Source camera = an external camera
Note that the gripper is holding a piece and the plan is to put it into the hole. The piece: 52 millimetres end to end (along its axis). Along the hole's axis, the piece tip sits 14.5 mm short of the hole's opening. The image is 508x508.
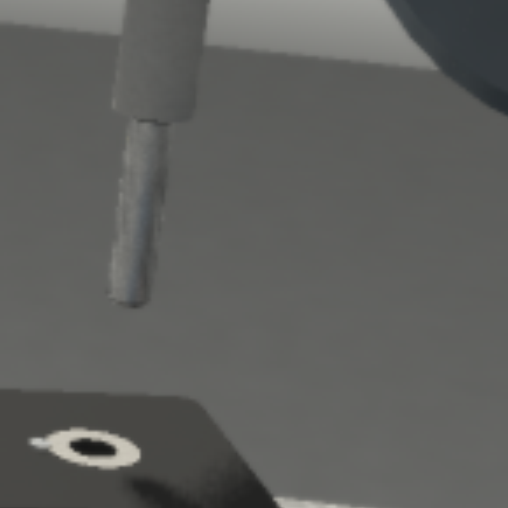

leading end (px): (128, 302)
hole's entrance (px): (93, 448)
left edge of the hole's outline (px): (68, 444)
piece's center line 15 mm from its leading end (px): (148, 144)
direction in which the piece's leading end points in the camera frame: [-0.08, 0.97, 0.24]
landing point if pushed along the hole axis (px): (109, 450)
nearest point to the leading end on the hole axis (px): (112, 300)
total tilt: 0.0 deg
